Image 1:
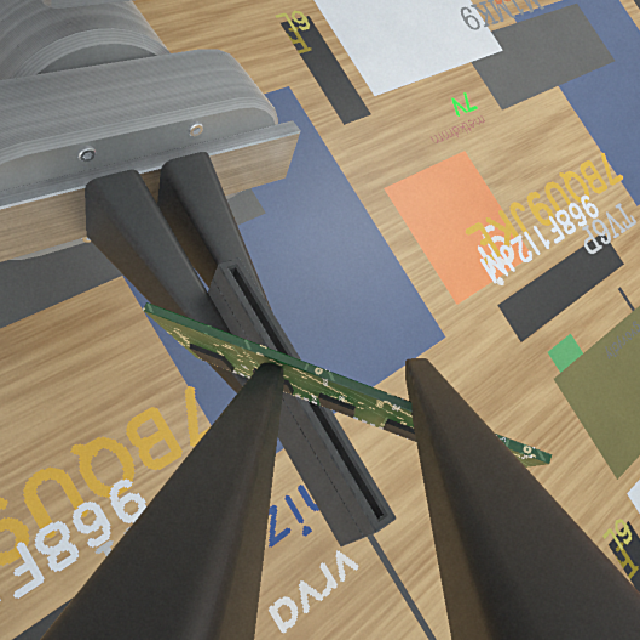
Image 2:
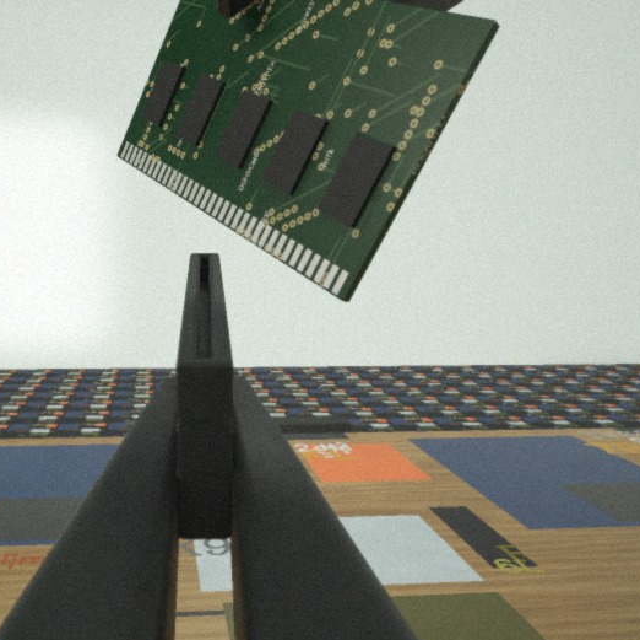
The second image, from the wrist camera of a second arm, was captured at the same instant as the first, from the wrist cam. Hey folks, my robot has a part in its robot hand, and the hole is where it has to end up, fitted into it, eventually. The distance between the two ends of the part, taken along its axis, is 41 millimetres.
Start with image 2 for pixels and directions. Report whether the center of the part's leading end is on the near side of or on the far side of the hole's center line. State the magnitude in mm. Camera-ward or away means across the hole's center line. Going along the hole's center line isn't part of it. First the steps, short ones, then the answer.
Image 2: leading end at (208, 214), hole at (204, 289)
Image 1: leading end at (341, 410), hole at (303, 385)
Let g be the gap along the axis, d the offset away from image 2's camera, and s the offset to the right in image 2
s ≈ 0.7 mm
In image 2 it looks 13.9 mm out along the axis: 0.98 g + 0.22 d = 13.9
In image 1 it looks 10.3 mm across the axis (right is positive): 0.94 d - 0.35 s = 10.3
Solving: g = 11.7 mm, d = 11.2 mm
So: 11.2 mm to the far side

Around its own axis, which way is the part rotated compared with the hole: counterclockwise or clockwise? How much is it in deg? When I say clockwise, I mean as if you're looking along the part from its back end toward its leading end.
38 degrees counterclockwise

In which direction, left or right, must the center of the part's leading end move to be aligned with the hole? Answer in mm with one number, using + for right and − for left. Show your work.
Leading end at (208, 214), hole at (204, 289)
Gap along the axis ≈ 11.7 mm
Pushed straight in, it lands at (208, 276)
Its miss has a component of 4.1 px right
Scale that way ≈ 5.48 px/mm
Offset = 4.1 / 5.48 = 0.7 mm
So: -0.7

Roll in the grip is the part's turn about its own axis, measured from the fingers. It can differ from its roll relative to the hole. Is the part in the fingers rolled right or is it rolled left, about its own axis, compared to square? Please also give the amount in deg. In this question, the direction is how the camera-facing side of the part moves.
22 degrees left

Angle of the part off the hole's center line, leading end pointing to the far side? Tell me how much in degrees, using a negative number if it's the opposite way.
1

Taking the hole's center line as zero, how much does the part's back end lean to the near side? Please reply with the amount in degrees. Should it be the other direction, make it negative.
1

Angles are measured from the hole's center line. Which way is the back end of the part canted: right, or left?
It's canted right.

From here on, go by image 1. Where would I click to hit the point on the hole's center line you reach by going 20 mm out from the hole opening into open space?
(330, 353)

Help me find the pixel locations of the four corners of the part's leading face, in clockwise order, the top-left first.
(205, 354), (488, 462), (486, 469), (202, 360)

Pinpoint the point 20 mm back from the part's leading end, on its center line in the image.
(340, 397)

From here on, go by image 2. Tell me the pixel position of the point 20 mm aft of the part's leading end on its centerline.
(256, 111)

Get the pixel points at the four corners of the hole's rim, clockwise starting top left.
(200, 255), (209, 255), (212, 353), (196, 353)

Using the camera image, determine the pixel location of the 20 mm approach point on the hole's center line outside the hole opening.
(204, 171)

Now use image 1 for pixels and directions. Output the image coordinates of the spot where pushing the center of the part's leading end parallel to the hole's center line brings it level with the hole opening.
(324, 425)

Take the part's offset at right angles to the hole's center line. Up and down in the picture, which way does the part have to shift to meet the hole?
Up

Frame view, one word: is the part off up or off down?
down
